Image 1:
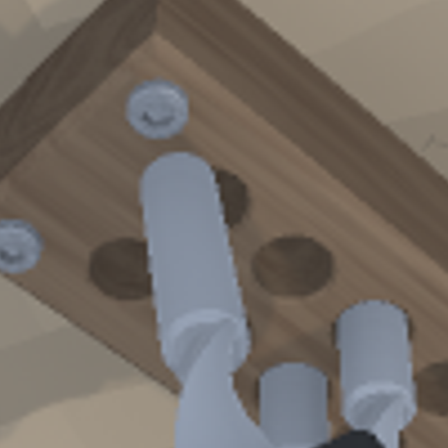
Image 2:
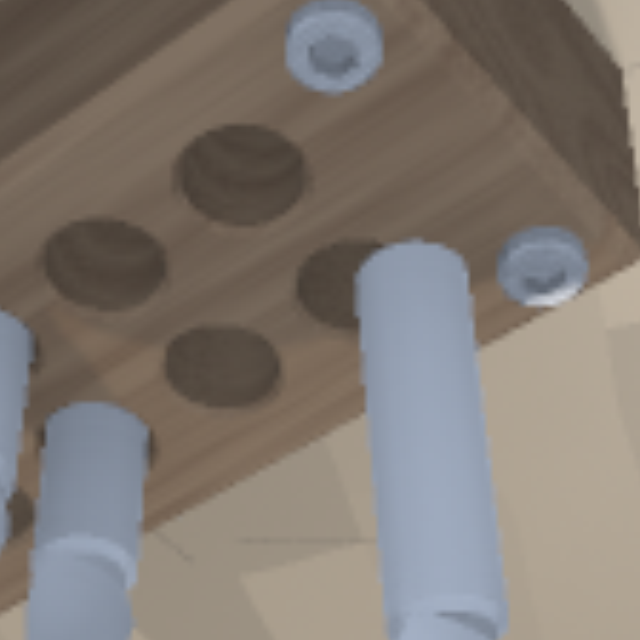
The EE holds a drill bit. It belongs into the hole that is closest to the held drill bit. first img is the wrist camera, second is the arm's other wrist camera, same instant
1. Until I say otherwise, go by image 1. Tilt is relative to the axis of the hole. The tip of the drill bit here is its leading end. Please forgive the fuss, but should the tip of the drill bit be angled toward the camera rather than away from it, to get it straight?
Yes
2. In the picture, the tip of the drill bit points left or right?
left
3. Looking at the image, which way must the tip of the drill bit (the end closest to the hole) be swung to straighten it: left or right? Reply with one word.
right
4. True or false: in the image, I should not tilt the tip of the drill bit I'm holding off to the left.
True
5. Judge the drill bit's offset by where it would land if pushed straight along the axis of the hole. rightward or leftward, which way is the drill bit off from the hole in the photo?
leftward
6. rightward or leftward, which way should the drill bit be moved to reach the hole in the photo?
rightward
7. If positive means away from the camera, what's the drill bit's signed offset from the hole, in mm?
-3.1 mm
